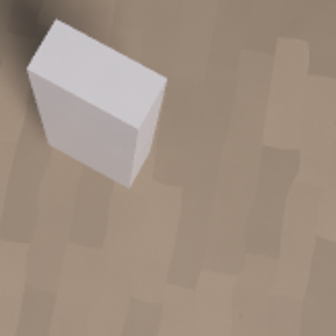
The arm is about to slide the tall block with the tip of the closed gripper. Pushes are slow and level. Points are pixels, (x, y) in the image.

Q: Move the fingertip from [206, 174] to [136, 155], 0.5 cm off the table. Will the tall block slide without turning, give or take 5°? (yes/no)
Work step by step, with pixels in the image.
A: In the image, it goes mostly left.
The center of mass is at [98, 116]. Projected to the push's height, it's at [99, 144].
The push's line passes through the center of mass.
Pushing left, through the center of mass, slides it with almost no turn.
Answer: yes
